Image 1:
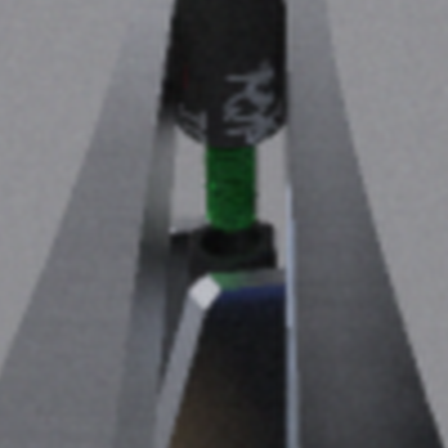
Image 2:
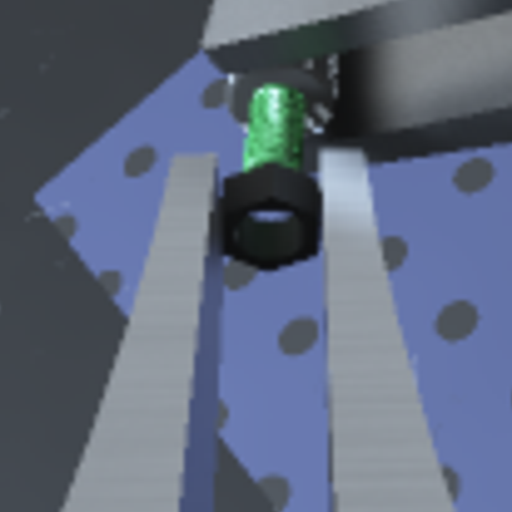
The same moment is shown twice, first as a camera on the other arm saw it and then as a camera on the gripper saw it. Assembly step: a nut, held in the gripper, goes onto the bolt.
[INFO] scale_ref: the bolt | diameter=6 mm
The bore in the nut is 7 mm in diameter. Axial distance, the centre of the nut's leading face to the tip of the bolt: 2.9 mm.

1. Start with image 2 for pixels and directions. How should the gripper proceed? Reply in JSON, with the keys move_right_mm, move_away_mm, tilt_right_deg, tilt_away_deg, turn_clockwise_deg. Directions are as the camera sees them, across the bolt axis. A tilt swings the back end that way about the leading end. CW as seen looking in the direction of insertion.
{"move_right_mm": -0.2, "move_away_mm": 0.3, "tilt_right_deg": -5, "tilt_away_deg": -4, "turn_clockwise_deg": 0}

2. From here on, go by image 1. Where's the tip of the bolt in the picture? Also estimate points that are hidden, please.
(232, 216)

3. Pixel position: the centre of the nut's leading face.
(230, 239)

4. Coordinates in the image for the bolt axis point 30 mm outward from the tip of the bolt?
(234, 432)

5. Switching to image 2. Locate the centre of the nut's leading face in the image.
(270, 196)

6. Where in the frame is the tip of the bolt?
(271, 179)

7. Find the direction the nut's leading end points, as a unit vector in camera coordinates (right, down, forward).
[-0.02, -0.64, 0.76]

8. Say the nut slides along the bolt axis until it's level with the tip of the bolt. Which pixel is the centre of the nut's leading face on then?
(272, 177)

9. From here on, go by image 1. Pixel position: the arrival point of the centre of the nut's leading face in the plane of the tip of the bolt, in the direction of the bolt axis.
(230, 217)
